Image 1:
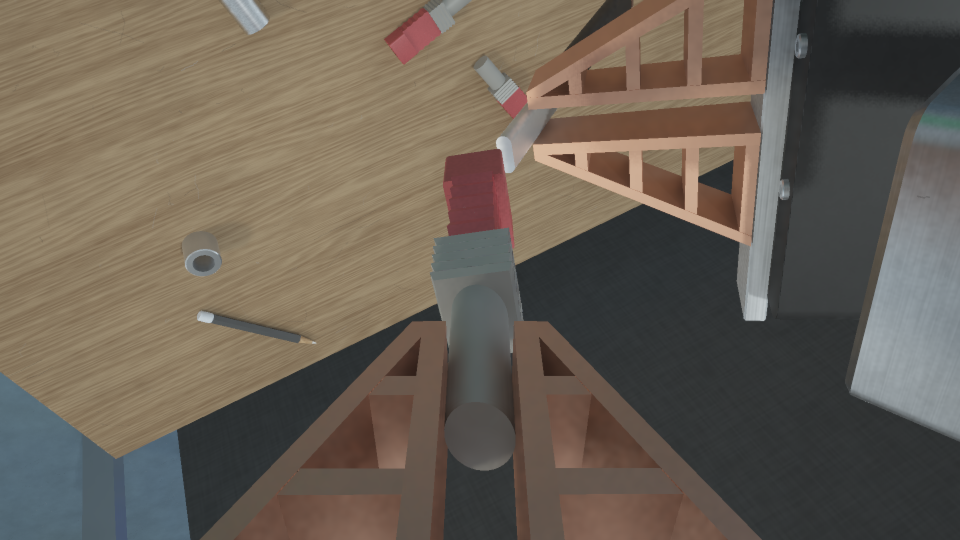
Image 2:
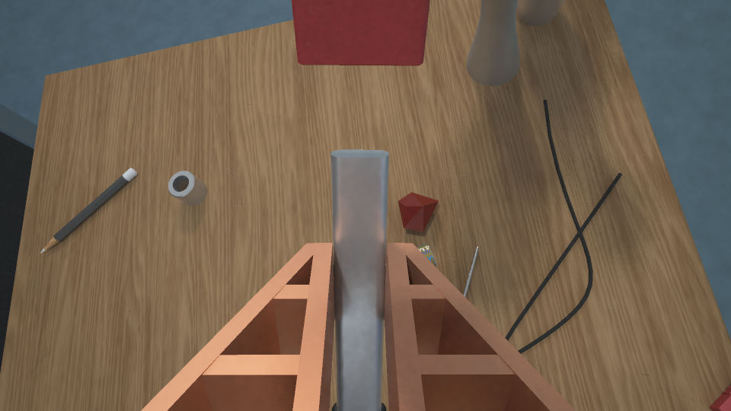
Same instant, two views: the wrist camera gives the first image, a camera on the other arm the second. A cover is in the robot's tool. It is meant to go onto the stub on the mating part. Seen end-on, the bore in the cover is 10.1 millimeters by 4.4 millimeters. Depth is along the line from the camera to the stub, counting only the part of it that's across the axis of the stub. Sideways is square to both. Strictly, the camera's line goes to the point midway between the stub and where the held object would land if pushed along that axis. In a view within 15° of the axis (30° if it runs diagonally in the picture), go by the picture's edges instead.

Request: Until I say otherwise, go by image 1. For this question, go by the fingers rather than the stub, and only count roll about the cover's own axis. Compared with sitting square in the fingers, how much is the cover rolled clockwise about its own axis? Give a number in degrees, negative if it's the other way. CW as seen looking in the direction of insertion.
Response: -9
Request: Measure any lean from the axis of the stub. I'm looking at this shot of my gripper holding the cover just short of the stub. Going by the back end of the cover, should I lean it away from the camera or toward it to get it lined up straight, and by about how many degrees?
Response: Away from the camera, 15°
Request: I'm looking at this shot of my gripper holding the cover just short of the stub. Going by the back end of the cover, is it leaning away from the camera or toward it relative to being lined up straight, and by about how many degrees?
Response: Toward the camera, 15°
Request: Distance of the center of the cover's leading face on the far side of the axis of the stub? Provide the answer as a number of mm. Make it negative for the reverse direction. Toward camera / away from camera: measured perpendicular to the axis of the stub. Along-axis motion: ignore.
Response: 0.0
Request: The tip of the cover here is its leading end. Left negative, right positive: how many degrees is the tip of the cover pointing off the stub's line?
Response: -16°
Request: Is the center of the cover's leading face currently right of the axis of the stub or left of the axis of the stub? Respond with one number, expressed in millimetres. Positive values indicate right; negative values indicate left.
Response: 0.0
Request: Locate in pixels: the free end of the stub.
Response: [505, 155]
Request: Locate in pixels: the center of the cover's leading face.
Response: [479, 189]
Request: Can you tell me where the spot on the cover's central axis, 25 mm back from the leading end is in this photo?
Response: [479, 249]
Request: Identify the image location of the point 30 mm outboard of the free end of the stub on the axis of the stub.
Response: [457, 218]
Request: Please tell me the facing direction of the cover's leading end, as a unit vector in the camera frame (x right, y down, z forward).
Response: [0.00, -0.56, 0.83]
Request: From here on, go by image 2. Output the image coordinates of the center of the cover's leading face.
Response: [360, 45]
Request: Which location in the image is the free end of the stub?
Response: [359, 153]
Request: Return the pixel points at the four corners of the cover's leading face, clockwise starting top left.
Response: [304, 25], [416, 26], [423, 66], [297, 66]
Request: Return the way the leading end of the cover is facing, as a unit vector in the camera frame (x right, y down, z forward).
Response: [-0.01, 0.69, 0.73]
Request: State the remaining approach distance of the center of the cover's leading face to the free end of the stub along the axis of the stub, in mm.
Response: 17.2 mm
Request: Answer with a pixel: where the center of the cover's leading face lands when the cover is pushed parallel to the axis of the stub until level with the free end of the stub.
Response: [360, 153]
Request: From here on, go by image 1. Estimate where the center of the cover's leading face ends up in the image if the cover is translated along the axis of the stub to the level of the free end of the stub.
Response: [505, 154]
